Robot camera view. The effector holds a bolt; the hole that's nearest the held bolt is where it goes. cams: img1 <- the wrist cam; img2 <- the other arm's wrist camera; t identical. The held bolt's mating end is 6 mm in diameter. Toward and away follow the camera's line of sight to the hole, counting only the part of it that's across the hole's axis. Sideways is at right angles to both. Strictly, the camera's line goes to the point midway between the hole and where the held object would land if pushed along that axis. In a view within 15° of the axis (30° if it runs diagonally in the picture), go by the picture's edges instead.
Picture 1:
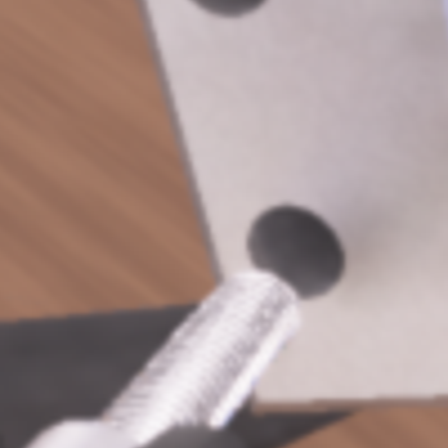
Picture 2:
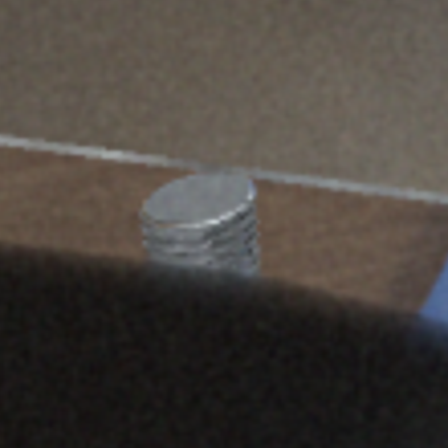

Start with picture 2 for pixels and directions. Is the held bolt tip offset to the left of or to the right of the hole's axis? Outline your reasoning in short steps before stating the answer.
Tip at (198, 196), hole at (231, 115)
Gap along the axis ≈ 5.4 mm
Pushed straight in, it lands at (192, 117)
Its miss has a component of 39.6 px to the left
Scale that way ≈ 19.94 px/mm
Offset = 39.6 / 19.94 = 2.0 mm
Final answer: left
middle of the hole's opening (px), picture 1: (295, 252)
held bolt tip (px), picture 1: (261, 308)
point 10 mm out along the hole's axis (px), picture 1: (236, 307)
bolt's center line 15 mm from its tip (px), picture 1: (172, 411)
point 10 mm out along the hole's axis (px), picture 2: (242, 258)
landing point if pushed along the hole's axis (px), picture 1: (292, 278)
